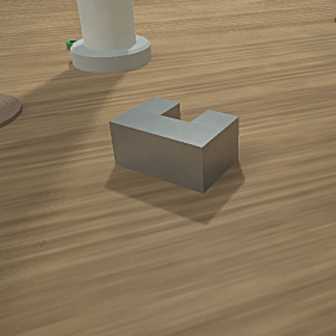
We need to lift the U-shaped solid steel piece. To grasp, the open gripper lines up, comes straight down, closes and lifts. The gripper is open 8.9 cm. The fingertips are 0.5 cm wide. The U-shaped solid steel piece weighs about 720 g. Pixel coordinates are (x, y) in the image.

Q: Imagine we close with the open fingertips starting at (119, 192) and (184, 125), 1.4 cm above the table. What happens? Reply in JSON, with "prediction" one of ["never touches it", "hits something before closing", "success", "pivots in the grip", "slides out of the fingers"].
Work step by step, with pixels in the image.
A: Way in: clear.
The fingers overlap it by 2.0 cm from their tips.
Width at the pads: 4.5 cm
Once gripped, the pads press on it head-on.
Weight: about 720 g
Center of mass: (174, 142), 0.9 cm horizontally from the middle of where it's gripped
The pads can hold that.
Answer: {"prediction": "success"}
